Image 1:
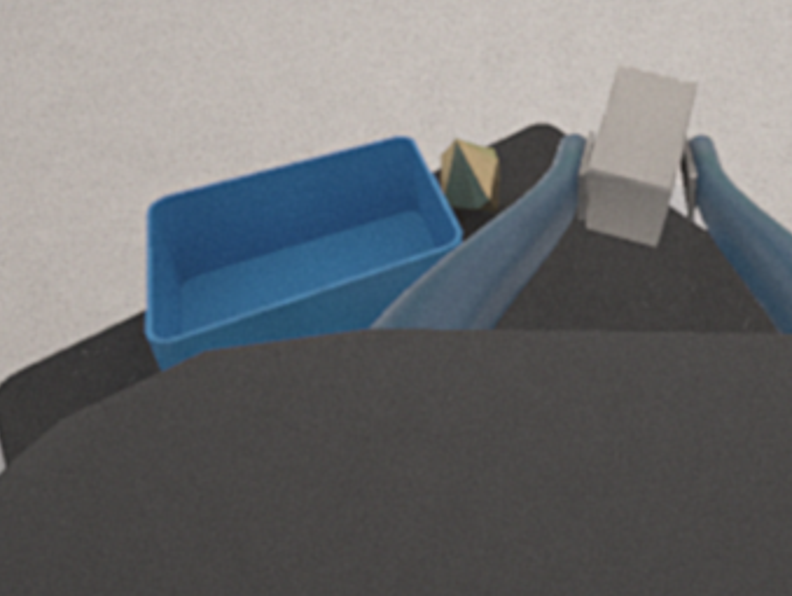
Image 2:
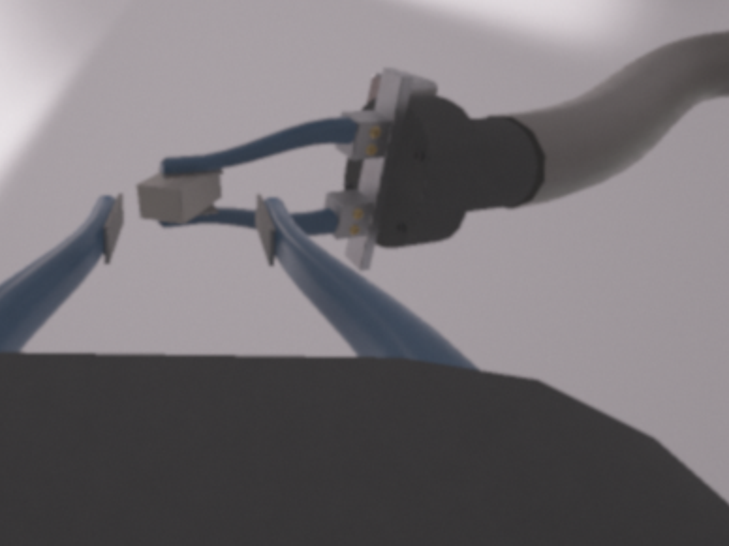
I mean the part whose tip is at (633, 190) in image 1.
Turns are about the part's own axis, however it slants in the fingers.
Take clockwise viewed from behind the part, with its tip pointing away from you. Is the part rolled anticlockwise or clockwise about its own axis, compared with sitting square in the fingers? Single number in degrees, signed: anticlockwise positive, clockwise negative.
-13.6

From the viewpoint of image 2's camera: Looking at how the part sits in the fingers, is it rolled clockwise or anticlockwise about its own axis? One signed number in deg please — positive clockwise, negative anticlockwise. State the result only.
-13.6

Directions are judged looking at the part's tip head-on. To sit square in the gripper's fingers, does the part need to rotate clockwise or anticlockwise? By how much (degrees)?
Clockwise, 13.6°

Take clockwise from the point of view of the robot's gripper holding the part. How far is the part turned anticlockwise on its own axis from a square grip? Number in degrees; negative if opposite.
-13.6

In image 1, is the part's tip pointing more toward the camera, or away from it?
Away
